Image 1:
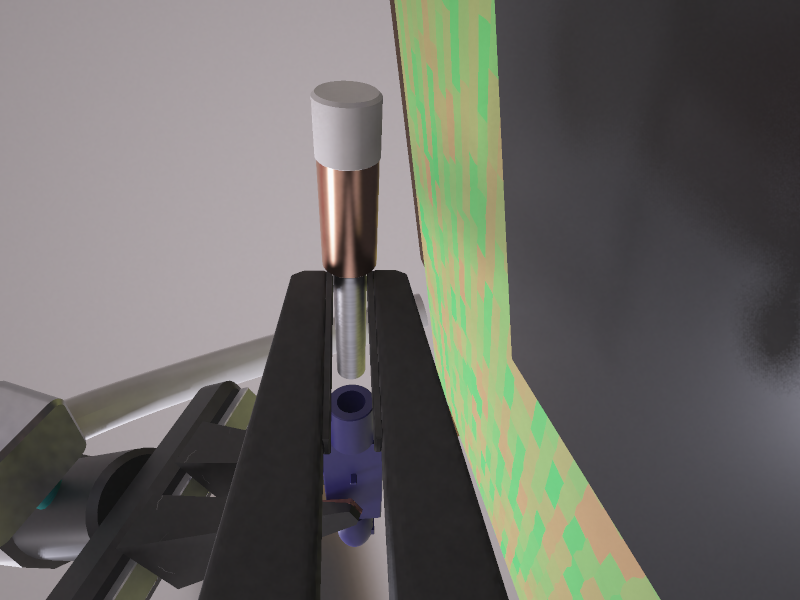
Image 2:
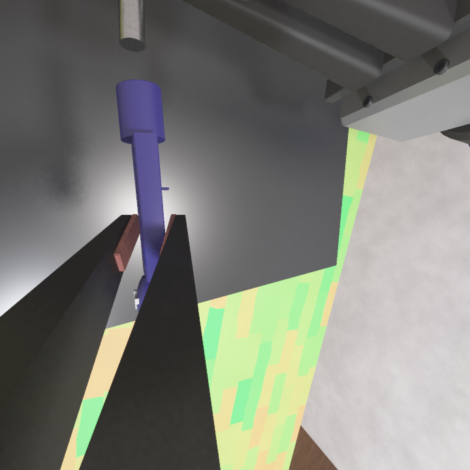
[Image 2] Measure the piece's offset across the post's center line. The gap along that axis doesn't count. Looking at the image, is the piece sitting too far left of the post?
No

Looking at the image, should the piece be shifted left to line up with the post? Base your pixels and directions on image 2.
Yes

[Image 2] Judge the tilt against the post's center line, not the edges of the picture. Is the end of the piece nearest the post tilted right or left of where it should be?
left
